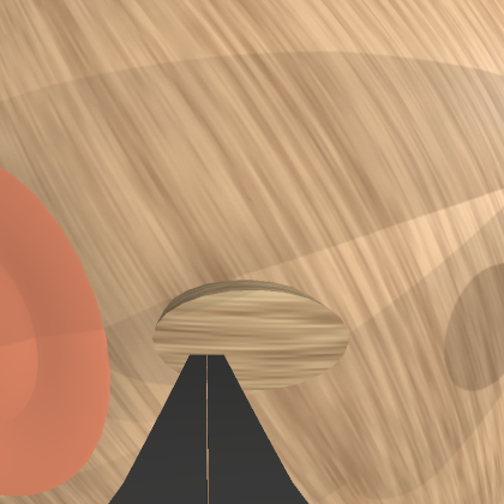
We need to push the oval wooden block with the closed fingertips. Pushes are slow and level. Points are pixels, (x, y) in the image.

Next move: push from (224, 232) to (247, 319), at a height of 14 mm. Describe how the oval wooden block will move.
It slides along with almost no turn.

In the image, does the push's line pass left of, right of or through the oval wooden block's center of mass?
Through it

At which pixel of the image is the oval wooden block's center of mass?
(250, 332)

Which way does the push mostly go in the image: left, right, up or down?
down
